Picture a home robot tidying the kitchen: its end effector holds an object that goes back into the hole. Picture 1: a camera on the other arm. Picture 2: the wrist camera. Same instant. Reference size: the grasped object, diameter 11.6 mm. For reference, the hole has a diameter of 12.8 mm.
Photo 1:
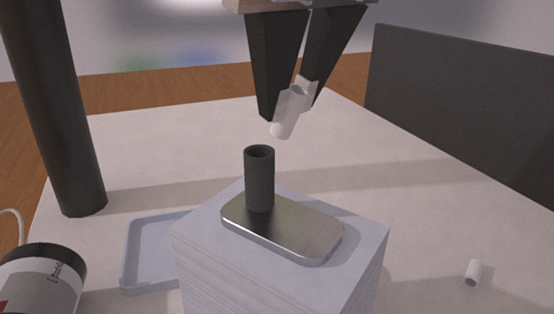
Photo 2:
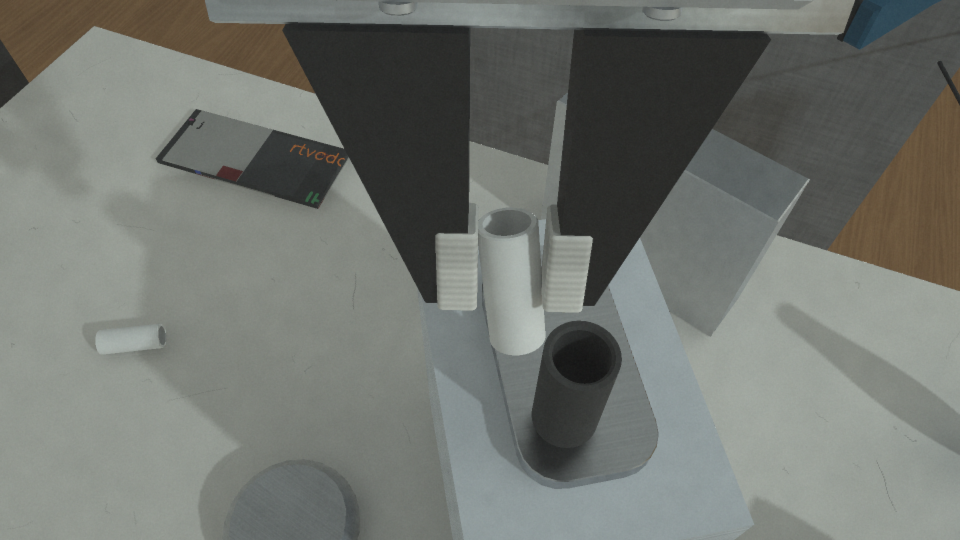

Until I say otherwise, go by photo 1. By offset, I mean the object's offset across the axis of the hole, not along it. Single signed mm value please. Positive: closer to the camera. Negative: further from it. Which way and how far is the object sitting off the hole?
-9
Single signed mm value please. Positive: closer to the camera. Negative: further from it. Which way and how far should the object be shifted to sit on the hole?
9
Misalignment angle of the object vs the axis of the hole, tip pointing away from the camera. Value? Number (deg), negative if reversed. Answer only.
+11
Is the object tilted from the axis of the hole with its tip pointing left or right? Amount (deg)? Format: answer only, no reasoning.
19 degrees left
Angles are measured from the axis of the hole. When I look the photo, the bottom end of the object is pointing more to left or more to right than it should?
left
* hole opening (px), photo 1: (259, 151)
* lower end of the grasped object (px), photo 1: (279, 133)
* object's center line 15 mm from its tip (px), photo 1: (289, 110)
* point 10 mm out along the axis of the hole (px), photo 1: (258, 133)
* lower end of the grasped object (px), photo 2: (517, 336)
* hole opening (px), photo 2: (582, 354)
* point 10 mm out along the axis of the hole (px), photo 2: (589, 331)
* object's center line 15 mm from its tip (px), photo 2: (512, 277)
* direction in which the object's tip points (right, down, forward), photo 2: [0.10, 0.81, 0.57]
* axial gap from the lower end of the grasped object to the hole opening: 6 mm
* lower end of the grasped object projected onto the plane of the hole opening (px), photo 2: (515, 350)
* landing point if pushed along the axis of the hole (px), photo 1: (279, 143)
